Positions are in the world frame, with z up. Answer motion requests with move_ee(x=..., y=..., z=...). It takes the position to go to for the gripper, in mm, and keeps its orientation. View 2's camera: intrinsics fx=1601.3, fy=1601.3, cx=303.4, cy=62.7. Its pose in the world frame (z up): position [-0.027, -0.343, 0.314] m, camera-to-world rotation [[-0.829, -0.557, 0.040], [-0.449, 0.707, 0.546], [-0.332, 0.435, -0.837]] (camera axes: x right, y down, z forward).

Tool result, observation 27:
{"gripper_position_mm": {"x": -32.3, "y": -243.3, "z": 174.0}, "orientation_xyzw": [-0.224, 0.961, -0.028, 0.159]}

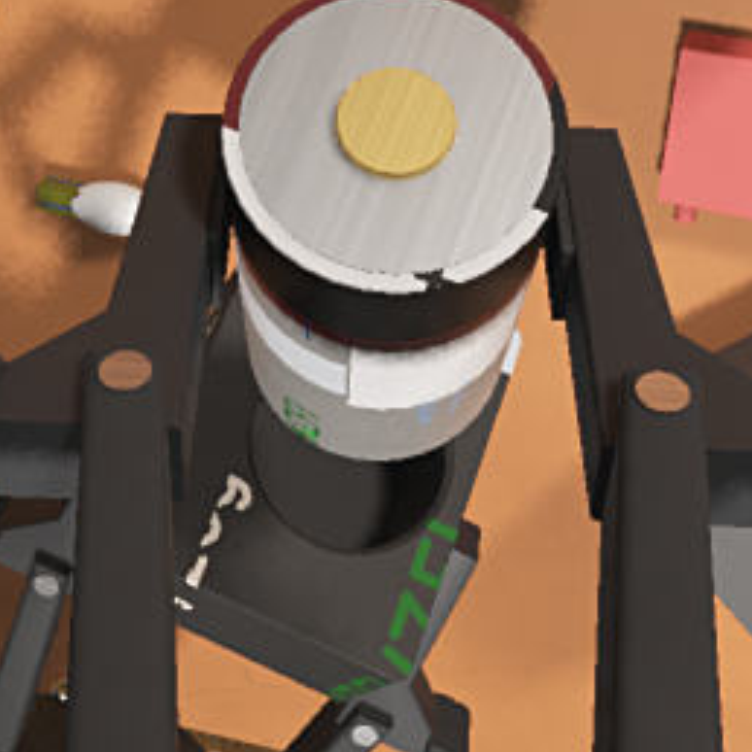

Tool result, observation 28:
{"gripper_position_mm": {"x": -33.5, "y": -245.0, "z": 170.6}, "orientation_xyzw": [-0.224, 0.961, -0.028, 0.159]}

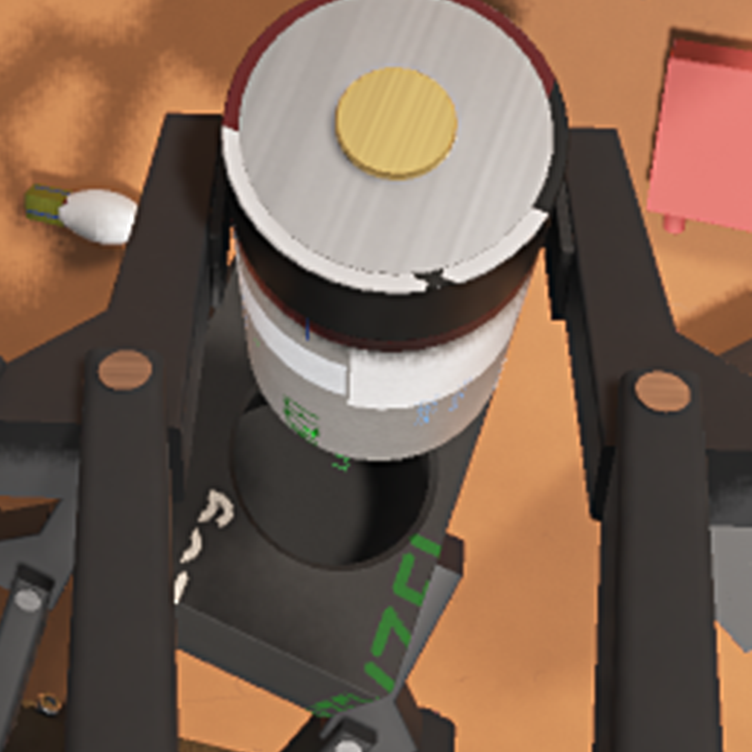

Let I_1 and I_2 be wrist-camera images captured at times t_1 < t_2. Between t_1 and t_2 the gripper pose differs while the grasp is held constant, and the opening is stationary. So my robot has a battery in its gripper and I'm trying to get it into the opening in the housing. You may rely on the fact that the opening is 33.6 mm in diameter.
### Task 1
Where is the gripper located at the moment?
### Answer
{"x": -33.5, "y": -245.0, "z": 170.6}
